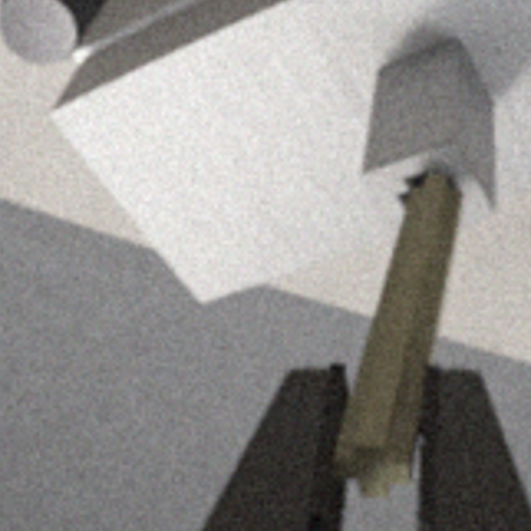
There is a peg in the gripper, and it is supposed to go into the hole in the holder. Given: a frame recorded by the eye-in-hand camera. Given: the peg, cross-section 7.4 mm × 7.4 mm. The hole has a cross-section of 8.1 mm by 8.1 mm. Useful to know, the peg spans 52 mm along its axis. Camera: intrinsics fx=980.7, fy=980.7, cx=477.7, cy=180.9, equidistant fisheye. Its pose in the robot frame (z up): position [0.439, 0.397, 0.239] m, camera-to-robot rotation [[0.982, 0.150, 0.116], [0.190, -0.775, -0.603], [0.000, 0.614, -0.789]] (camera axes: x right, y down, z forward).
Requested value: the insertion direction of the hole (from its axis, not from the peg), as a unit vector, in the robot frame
[0.00, 0.00, -1.00]
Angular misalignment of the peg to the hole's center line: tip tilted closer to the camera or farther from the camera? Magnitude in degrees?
8° farther
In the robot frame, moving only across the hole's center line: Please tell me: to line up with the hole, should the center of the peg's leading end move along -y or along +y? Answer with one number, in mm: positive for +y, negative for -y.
-2.1
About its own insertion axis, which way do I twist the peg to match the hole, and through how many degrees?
Counterclockwise, through 24 degrees.
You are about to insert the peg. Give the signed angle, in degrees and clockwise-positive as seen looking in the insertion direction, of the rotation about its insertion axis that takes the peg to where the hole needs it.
-24°
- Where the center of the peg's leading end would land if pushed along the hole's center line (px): (438, 185)
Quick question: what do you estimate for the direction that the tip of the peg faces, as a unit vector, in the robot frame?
[0.11, -0.13, -0.98]
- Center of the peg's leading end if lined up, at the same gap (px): (428, 208)
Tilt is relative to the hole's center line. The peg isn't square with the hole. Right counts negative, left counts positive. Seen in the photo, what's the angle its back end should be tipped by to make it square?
-6°
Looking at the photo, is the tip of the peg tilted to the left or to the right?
To the right.
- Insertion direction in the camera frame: [0.00, -0.61, 0.79]
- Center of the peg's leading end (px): (437, 198)
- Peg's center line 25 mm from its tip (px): (411, 304)
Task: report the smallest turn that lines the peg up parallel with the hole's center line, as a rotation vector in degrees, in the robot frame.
[8, 7, 0]
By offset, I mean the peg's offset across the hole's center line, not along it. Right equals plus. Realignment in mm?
-1.2 mm
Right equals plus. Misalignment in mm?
1.2 mm
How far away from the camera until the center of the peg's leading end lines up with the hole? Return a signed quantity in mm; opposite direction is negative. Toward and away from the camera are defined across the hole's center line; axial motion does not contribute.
2.0
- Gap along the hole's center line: 2.8 mm
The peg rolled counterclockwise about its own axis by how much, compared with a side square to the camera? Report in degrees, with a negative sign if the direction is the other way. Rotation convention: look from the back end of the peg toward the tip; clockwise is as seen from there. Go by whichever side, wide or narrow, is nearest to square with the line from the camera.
13
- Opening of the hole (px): (429, 196)
